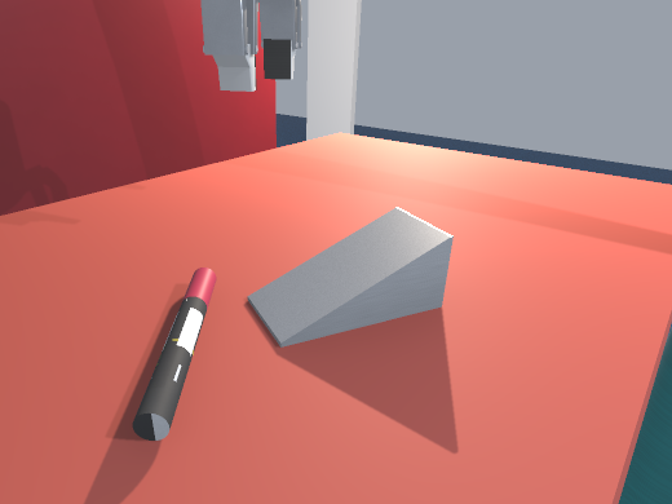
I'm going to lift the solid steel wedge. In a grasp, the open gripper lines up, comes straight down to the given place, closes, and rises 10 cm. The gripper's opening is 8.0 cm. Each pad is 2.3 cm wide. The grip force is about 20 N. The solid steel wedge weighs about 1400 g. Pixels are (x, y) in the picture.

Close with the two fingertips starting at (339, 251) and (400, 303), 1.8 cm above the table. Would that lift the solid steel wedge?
Yes
